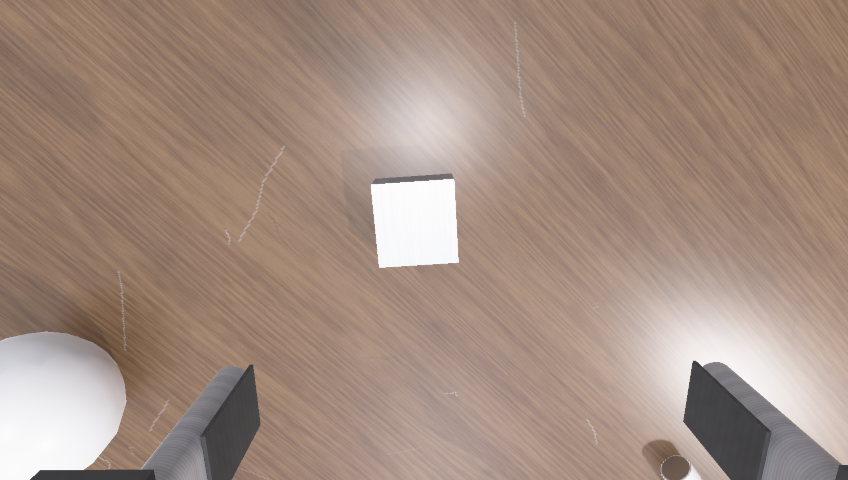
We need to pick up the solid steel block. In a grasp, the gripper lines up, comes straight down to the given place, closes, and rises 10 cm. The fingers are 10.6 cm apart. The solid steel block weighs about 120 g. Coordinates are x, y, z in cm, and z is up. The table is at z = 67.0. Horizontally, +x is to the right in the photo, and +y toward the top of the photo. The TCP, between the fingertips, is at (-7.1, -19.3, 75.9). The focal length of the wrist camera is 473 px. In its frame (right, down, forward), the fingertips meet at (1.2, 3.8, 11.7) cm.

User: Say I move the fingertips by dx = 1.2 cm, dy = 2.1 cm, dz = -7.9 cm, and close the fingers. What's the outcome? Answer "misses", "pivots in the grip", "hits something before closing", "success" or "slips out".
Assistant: success
